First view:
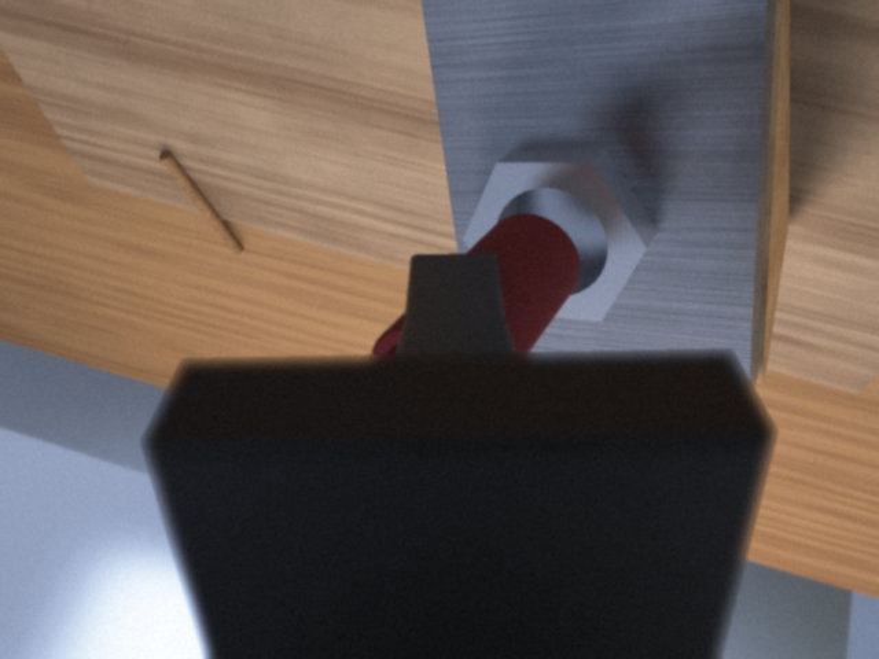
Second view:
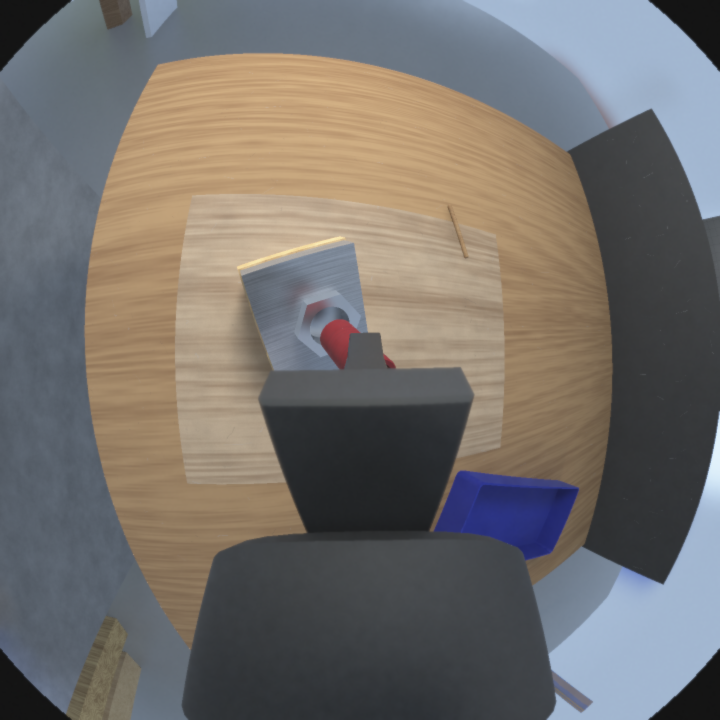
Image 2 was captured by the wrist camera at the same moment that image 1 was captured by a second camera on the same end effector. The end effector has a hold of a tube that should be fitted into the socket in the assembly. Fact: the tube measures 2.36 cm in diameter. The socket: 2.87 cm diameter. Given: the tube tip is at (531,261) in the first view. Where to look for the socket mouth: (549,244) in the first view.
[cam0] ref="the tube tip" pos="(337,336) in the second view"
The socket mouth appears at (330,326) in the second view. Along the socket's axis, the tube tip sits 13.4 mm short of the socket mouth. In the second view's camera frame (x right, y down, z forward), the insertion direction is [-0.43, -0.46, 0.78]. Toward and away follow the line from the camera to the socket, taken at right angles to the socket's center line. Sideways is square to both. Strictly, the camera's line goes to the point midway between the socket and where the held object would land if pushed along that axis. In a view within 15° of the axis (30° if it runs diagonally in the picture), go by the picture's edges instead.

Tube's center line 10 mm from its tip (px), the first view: (514,280)
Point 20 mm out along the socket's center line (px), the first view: (520,279)
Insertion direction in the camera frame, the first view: [0.44, -0.48, 0.76]
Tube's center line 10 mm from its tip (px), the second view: (343,342)
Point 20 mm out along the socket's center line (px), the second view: (341,338)
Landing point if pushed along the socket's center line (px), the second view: (330,328)
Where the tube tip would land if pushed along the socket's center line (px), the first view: (550,238)
